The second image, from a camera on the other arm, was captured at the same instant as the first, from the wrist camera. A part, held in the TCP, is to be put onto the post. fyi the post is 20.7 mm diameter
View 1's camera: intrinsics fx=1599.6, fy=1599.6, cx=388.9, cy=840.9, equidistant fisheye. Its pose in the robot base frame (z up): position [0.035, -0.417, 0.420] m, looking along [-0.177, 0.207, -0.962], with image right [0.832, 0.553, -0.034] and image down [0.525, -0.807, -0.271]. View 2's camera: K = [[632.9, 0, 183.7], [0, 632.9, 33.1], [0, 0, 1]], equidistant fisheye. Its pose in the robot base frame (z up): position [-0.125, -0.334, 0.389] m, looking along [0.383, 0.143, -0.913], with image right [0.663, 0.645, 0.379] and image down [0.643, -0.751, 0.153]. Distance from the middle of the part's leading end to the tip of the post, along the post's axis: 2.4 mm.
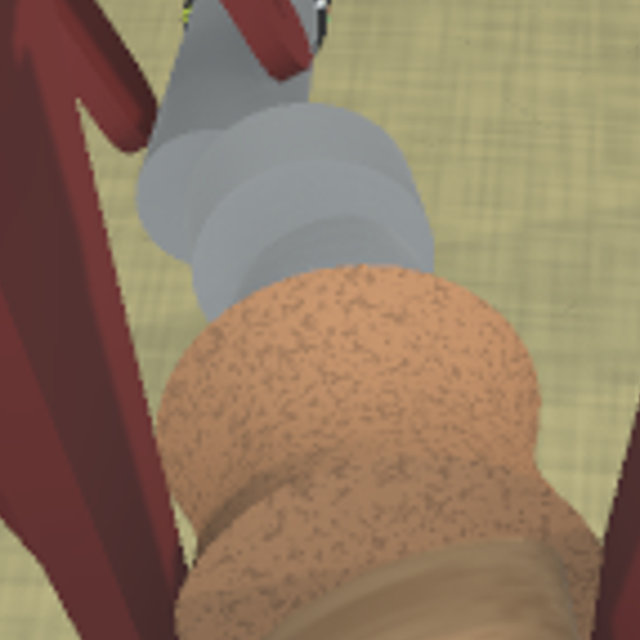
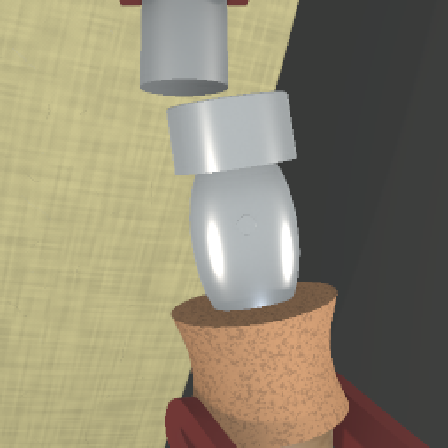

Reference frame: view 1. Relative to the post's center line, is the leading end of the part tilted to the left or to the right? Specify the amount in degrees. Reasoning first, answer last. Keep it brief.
Leading end at [300, 203]
50 mm back along its center line: [351, 435]
If it were straight, that would be at [274, 431]
The difference has a component of 77.3 px to the right
At about 9.78 px/mm, that's 77.3 / 9.78 = 7.9 mm
Its rear end leans asin(7.9 / 50) = 9° that way, so its leading end points to the left
Answer: Left, 9°

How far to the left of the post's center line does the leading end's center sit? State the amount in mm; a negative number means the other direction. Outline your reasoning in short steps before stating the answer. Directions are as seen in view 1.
Leading end at [300, 203], post at [215, 200]
Gap along the axis ≈ 2.4 mm
Pushed straight on, it lands at [301, 195]
Its miss has a component of 83.8 px to the right
Scale that way ≈ 7.82 px/mm
Offset = 83.8 / 7.82 = 10.7 mm
Answer: -10.7

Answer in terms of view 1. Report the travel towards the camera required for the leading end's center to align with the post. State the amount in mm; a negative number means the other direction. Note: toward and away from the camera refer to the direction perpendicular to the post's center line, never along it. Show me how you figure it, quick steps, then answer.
View 1: leading end at [300, 203], post at [215, 200]
View 2: leading end at [226, 101], post at [184, 88]
Let g be the gap along the axis, d the offset away from view 1's camera, and s the offset to the right in view 1
s ≈ 10.7 mm
In view 1 it looks -1.7 mm out along the axis: 0.48 g + 0.88 d - 0.05 s = -1.7
In view 2 it looks 3.2 mm out along the axis: 0.98 g + 0.16 d + 0.12 s = 3.2
Solving: g = 2.4 mm, d = -2.6 mm
Answer: -2.6
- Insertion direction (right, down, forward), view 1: [0.01, -0.77, 0.63]
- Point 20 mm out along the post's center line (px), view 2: [184, 174]
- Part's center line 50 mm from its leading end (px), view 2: [254, 305]
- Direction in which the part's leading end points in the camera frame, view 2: [-0.13, -0.97, 0.19]
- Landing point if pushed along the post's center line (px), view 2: [226, 91]
